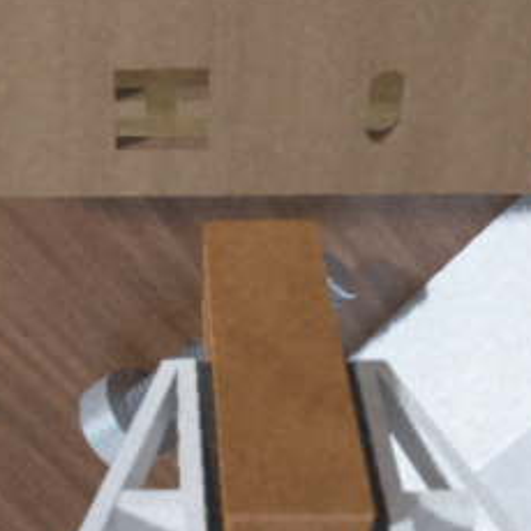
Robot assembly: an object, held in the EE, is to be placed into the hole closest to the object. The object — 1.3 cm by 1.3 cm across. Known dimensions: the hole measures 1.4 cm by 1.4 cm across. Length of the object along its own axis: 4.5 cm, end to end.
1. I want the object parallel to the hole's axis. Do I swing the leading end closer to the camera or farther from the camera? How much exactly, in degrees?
0 deg
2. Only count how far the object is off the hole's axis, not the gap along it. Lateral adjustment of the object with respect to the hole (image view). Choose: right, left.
Left
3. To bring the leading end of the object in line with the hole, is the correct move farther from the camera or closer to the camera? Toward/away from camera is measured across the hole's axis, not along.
Farther
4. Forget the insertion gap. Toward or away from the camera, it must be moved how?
Away from the camera
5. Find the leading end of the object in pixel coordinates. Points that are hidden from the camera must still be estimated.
(257, 262)
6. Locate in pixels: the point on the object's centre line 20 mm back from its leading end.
(272, 376)
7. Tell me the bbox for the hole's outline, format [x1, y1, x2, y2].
[114, 68, 210, 150]
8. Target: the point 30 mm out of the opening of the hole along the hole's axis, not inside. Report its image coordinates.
(166, 229)
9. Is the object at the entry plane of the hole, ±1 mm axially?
No
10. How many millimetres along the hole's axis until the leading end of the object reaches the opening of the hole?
40.2 mm
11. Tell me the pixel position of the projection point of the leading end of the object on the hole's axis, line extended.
(168, 278)
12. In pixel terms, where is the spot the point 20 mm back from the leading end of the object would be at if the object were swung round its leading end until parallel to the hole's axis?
(272, 376)
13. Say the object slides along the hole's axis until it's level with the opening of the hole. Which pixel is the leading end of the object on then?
(235, 95)
